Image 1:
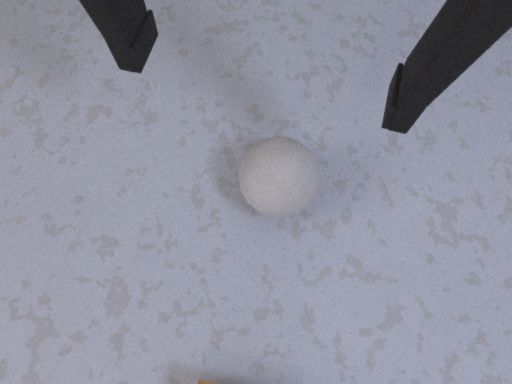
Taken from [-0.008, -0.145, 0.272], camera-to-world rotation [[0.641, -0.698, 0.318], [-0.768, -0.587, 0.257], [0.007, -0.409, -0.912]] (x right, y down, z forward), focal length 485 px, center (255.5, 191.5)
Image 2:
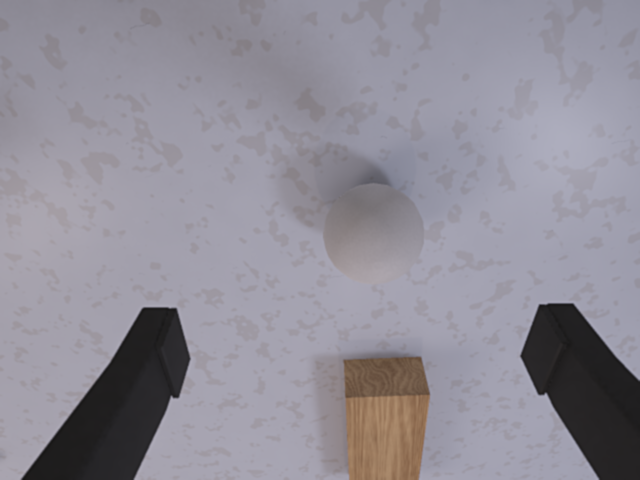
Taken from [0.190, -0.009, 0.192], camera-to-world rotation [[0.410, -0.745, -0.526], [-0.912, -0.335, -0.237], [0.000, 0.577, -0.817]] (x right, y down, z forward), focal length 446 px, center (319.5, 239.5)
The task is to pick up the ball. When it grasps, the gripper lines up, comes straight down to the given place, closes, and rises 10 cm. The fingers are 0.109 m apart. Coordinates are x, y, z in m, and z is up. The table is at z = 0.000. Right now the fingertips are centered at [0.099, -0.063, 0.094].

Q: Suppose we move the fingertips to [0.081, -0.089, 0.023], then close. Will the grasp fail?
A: No
